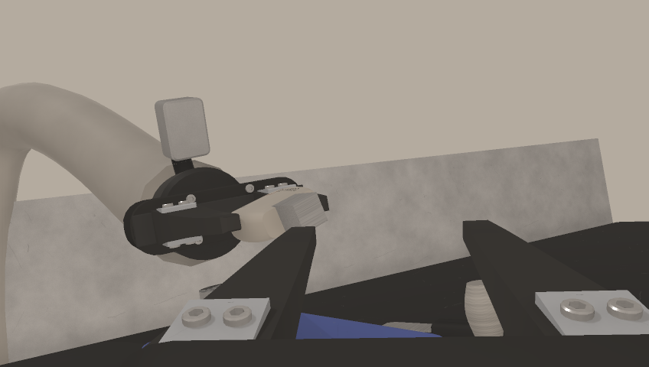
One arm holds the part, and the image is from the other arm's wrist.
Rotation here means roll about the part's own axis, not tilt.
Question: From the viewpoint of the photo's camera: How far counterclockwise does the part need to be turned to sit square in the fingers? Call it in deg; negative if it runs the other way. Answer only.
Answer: -14
